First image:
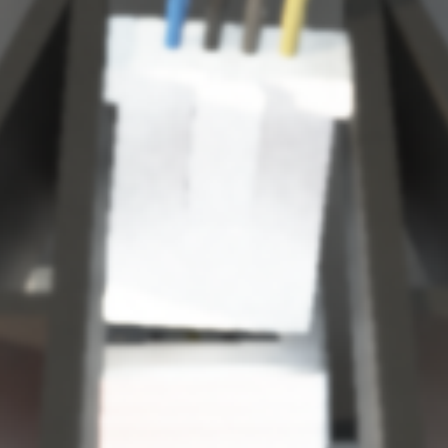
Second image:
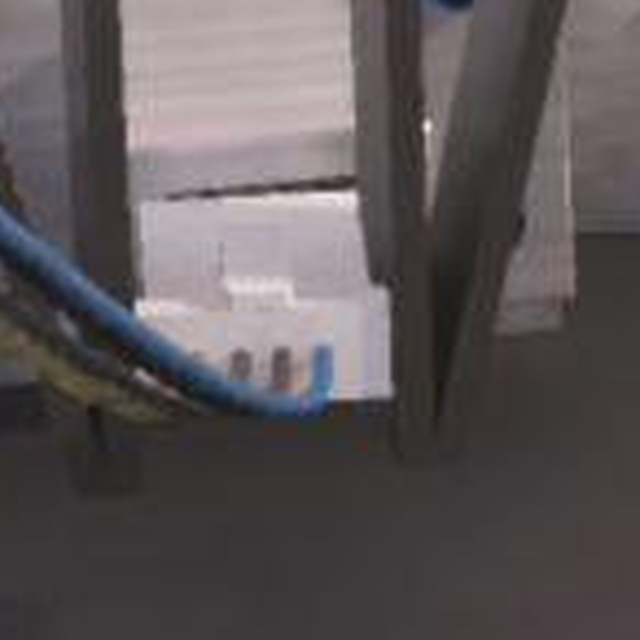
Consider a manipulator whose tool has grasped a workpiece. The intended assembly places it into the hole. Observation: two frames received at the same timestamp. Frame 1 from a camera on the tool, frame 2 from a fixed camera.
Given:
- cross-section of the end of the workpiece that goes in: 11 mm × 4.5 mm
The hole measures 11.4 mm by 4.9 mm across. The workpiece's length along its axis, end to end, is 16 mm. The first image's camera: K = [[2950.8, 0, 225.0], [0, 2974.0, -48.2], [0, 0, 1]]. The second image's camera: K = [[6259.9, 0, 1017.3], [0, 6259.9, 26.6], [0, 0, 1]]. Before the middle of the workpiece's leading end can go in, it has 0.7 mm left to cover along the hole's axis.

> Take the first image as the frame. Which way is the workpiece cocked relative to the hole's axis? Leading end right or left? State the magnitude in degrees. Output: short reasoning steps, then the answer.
Leading end at (204, 304)
10 mm back along its center line: (220, 148)
If it were straight, that would be at (203, 151)
The difference has a component of 17.3 px right
At about 19.04 px/mm, that's 17.3 / 19.04 = 0.9 mm
Its tail end leans asin(0.9 / 10) = 5° that way, so its leading end points left
Answer: 5° left
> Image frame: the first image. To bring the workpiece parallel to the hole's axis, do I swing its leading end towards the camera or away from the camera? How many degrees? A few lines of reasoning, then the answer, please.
Leading end at (204, 304)
10 mm back along its center line: (220, 148)
If it were straight, that would be at (203, 151)
The difference has a component of 3.2 px away from the camera
At about 10.95 px/mm, that's 3.2 / 10.95 = 0.3 mm
Its tail end leans asin(0.3 / 10) = 2° that way, so its leading end points towards the camera
Answer: 2° away
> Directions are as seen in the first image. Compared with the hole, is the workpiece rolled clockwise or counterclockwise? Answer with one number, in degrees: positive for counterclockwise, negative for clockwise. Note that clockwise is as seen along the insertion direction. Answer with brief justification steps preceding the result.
Across its leading end, its midline runs from (103, 297) to (305, 310)
Matched to the hole, that would run from (103, 298) to (305, 310)
So it's rolled about 1° clockwise
Answer: -1
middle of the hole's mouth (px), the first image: (174, 315)
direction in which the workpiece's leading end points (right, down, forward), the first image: [-0.08, 0.87, 0.49]
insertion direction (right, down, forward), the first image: [0.01, 0.86, 0.51]
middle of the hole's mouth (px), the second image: (279, 227)
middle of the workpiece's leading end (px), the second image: (249, 235)
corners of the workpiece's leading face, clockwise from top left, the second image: (138, 200), (355, 189), (358, 270), (142, 282)
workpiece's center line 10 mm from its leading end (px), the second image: (256, 309)
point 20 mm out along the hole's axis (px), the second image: (334, 363)
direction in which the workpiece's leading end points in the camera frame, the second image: [-0.15, -0.34, 0.93]
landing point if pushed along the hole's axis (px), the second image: (247, 231)
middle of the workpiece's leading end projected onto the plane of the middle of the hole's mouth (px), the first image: (205, 314)
